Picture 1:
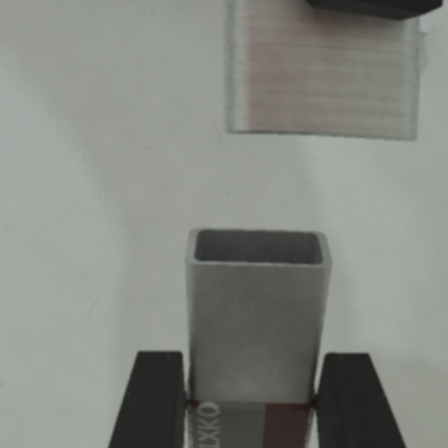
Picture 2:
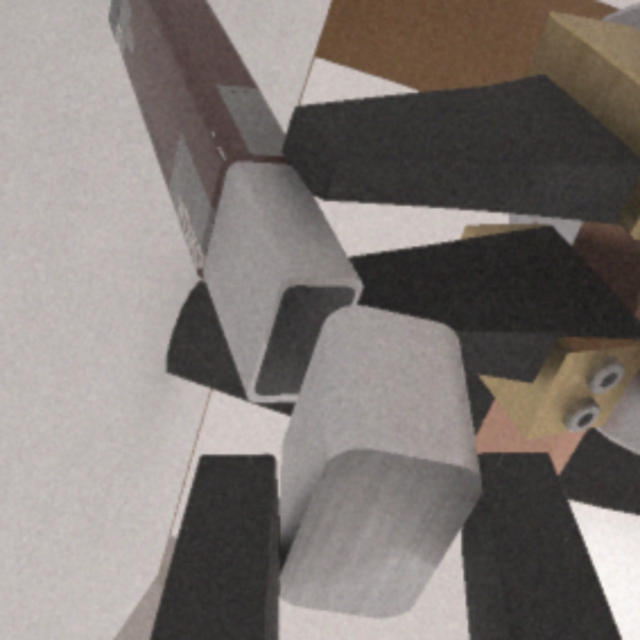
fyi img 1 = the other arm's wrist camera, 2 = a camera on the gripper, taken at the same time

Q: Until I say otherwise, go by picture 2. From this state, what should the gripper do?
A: Tilt the held cover's tail end 16° to the right and 9° further from the camera, pivoting on its leading end. Shift the held cover 3 mm to the left and 5 mm further from the camera. Then guide it straight on.
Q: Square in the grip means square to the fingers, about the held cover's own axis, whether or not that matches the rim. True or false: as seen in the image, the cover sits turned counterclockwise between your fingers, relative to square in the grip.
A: False
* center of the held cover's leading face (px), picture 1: (318, 135)
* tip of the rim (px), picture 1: (258, 245)
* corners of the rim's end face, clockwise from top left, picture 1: (189, 227), (324, 231), (334, 268), (183, 263)
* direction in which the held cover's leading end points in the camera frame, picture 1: [0.00, 0.92, 0.39]
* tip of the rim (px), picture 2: (303, 342)
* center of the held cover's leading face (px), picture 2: (366, 397)
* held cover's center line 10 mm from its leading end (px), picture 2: (370, 484)
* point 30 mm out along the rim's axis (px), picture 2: (412, 590)
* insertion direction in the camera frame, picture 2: [-0.30, -0.73, 0.62]
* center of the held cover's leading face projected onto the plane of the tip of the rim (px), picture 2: (318, 298)
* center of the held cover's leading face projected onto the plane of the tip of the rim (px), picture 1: (307, 247)
